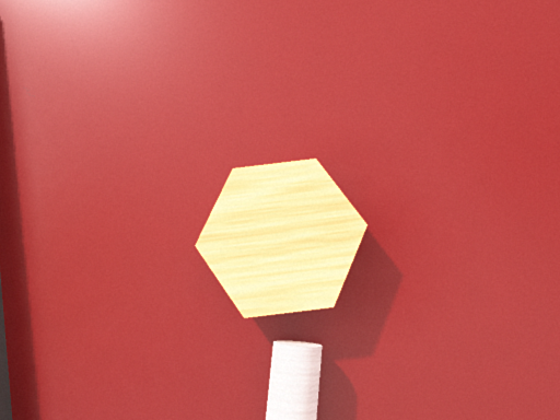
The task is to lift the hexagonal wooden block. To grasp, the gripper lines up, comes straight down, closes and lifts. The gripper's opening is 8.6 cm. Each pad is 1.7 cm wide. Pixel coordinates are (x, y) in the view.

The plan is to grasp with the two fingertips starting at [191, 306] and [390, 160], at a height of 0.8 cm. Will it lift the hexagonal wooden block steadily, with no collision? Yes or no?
Yes
